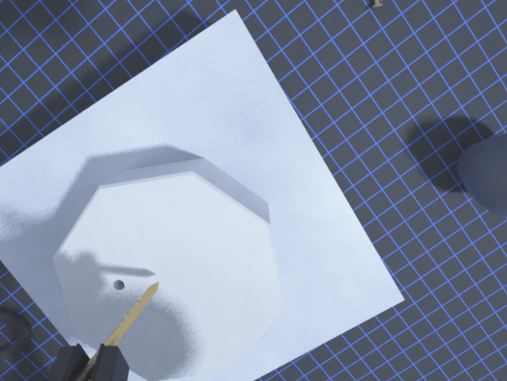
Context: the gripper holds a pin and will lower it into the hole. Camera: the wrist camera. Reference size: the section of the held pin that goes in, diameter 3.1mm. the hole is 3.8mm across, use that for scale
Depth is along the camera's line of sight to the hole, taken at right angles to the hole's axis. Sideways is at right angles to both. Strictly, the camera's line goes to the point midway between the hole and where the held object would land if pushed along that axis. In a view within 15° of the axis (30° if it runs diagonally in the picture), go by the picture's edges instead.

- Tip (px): (158, 282)
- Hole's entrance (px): (118, 285)
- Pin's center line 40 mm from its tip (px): (89, 370)
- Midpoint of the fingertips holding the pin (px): (97, 354)
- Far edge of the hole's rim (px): (116, 289)
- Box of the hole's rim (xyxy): [113, 280, 124, 290]
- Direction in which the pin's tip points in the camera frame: [0.18, -0.30, 0.94]
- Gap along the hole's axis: 4.6 mm
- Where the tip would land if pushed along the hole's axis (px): (161, 275)
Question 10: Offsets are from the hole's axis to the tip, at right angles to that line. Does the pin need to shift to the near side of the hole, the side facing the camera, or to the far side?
far
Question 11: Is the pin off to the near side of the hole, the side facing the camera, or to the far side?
near
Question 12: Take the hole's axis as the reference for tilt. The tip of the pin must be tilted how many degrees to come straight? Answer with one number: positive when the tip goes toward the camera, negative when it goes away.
-9°
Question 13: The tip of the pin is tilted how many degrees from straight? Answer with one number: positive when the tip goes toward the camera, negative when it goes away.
+9°
